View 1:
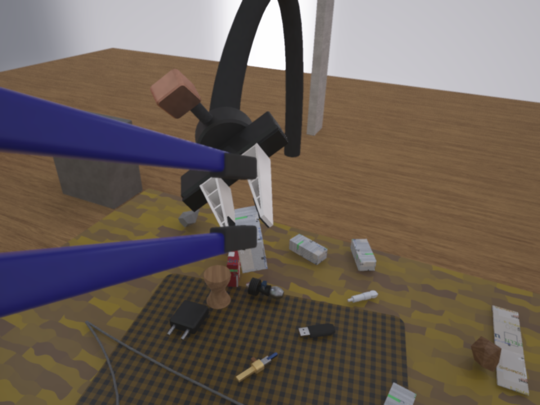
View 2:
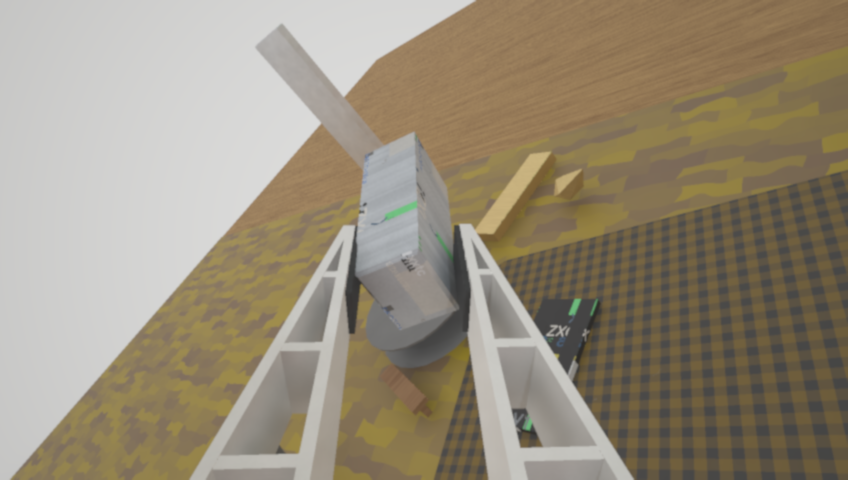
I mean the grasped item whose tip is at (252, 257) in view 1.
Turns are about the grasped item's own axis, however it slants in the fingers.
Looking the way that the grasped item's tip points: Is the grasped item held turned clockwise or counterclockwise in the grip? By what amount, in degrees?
Counterclockwise, 27.4°

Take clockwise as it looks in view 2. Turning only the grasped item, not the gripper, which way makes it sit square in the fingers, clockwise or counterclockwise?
Clockwise

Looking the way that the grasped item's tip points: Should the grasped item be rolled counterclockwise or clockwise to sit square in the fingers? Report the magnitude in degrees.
Clockwise, 27.4°
